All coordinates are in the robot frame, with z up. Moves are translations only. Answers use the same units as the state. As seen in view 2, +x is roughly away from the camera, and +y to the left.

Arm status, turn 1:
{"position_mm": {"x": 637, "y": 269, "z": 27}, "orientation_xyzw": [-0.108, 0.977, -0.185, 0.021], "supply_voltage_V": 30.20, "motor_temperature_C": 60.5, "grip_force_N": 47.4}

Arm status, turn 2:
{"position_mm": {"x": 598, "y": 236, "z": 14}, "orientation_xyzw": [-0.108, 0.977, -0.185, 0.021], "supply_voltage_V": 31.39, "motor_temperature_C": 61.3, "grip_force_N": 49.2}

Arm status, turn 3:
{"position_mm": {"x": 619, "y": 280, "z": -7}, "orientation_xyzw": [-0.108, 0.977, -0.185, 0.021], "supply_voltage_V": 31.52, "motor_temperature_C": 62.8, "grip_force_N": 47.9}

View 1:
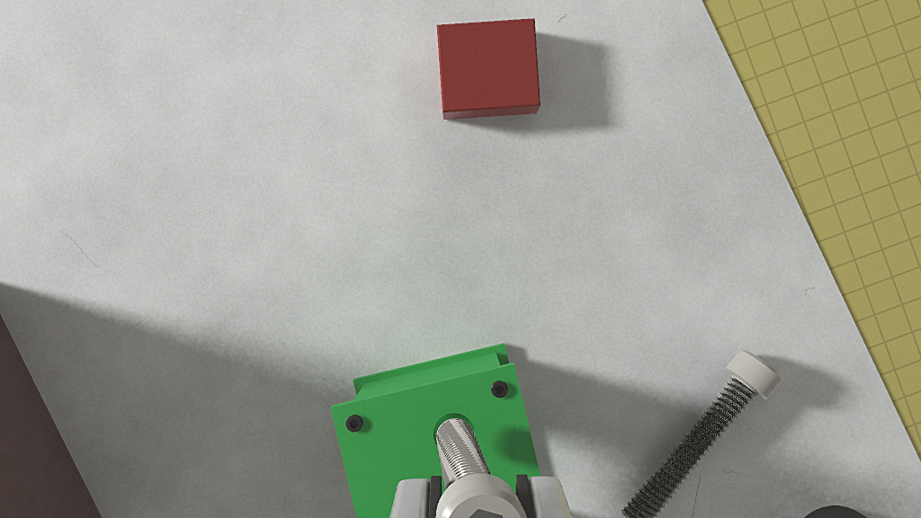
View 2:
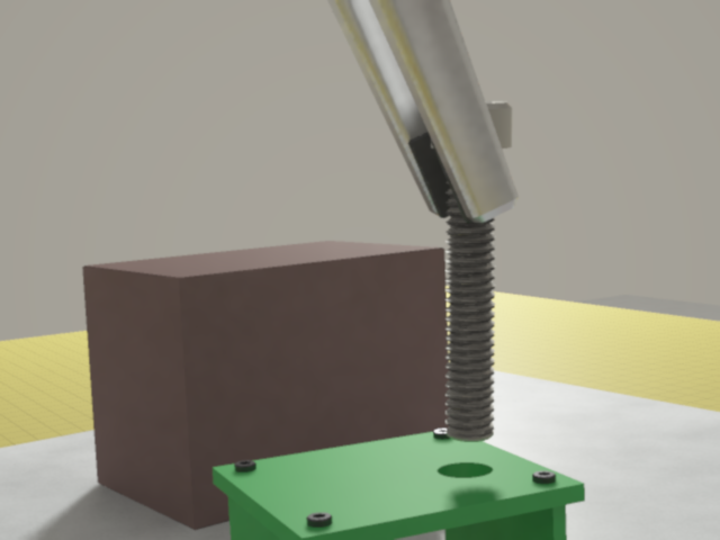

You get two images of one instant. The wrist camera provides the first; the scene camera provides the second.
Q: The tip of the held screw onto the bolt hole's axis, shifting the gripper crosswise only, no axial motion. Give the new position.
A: {"x": 619, "y": 281, "z": -7}
